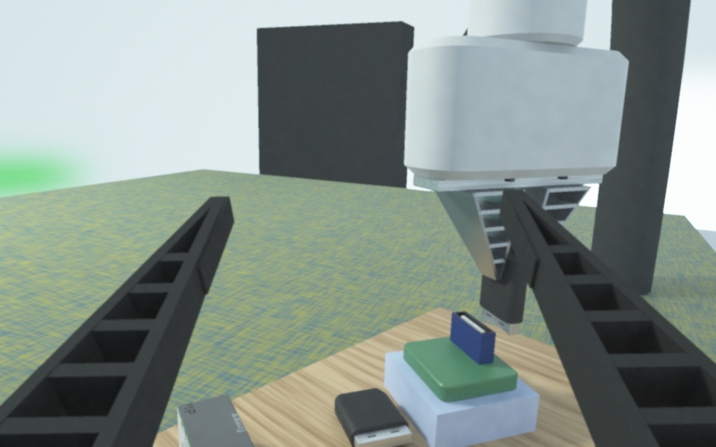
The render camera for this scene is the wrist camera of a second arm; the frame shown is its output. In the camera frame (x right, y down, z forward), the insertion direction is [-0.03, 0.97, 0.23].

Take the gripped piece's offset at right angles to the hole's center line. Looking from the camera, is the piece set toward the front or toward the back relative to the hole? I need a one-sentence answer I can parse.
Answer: It is set toward the front.
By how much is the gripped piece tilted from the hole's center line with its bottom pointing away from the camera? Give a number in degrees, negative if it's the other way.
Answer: 0
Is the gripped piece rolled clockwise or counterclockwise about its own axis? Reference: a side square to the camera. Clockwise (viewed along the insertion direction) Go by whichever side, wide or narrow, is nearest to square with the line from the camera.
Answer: Counterclockwise
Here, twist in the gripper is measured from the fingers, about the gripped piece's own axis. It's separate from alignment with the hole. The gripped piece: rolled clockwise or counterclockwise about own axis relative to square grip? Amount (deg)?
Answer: Clockwise, 7°
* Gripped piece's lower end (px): [498, 324]
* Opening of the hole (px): [472, 322]
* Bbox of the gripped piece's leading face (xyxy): [480, 313, 519, 335]
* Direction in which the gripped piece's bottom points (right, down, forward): [-0.04, 0.98, 0.22]
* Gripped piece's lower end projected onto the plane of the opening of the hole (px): [498, 327]
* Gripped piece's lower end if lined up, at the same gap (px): [473, 318]
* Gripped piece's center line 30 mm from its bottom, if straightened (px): [503, 272]
